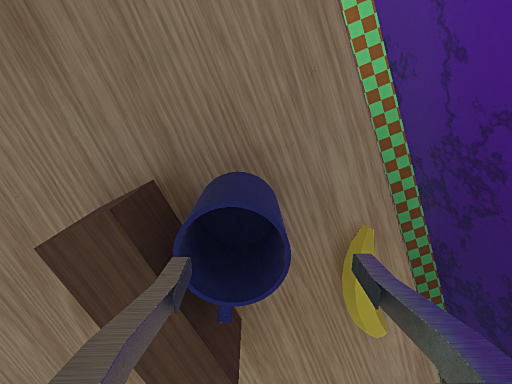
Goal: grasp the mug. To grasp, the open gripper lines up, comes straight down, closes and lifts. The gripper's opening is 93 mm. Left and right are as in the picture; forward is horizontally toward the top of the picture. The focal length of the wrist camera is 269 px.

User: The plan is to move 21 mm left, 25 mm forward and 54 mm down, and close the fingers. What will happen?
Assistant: It slips out as the fingers close.

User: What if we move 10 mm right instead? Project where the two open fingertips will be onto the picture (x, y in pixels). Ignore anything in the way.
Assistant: [208, 265] and [368, 262]

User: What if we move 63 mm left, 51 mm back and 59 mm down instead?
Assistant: [135, 280] and [246, 278]

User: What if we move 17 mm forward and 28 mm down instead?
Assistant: [198, 219] and [339, 216]

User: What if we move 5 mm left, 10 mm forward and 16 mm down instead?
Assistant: [187, 237] and [336, 234]
